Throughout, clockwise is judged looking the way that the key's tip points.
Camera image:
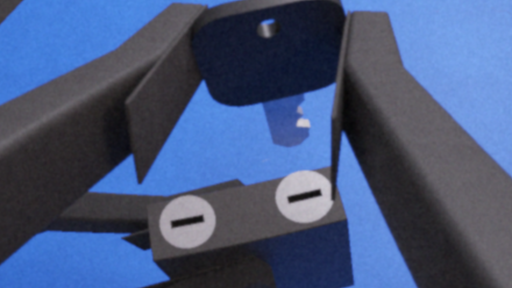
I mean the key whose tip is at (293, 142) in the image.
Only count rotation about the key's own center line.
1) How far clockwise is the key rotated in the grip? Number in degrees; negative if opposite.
-18
